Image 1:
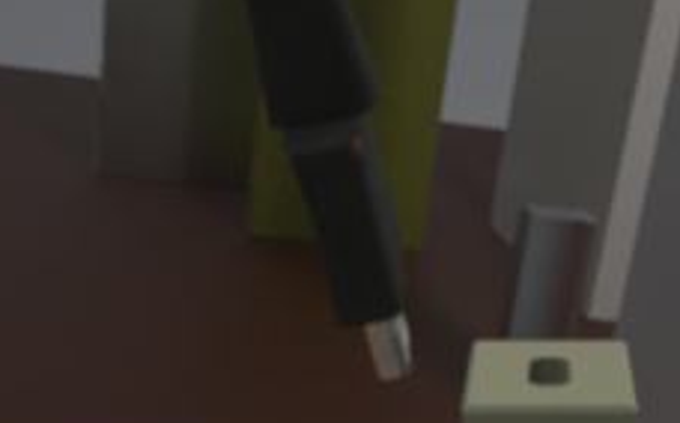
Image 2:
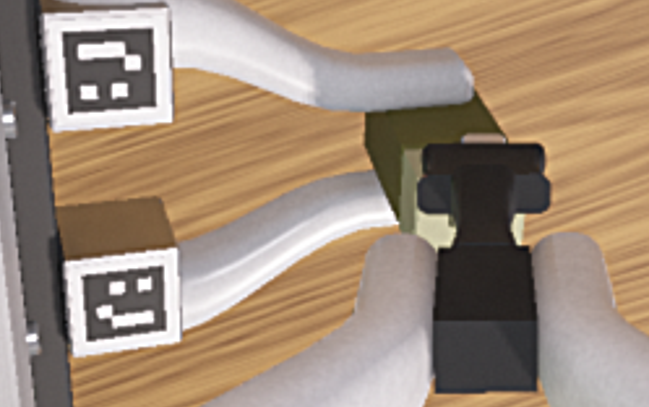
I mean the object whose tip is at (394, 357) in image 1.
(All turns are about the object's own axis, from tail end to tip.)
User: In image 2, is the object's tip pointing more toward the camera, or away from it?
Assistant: away
